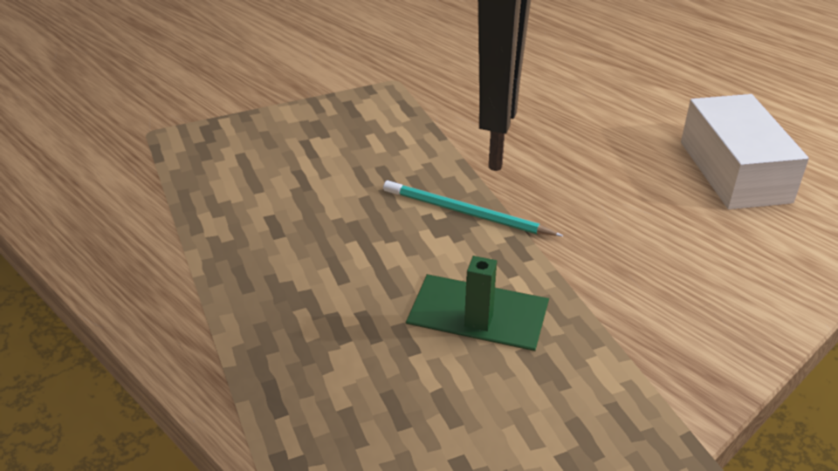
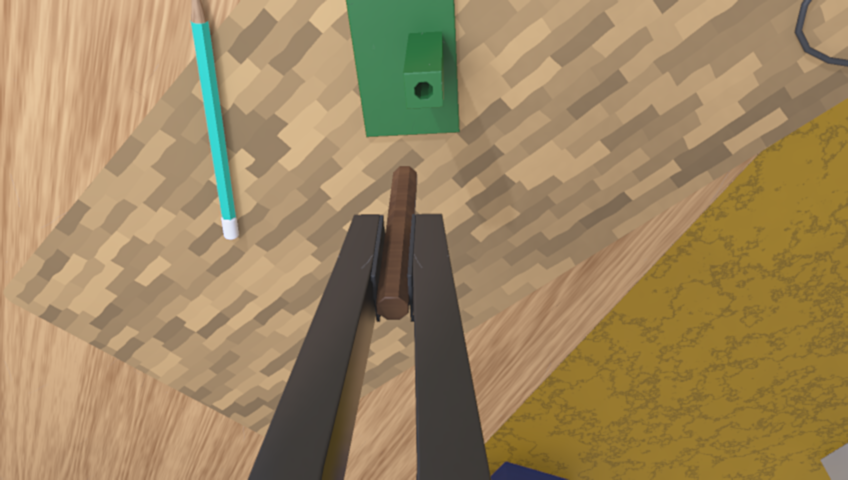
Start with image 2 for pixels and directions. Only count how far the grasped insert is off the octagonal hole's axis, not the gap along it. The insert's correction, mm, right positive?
4.1 mm

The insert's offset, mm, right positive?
-4.1 mm

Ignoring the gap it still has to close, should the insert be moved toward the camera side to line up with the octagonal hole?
No

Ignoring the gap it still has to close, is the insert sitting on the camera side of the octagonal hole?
Yes
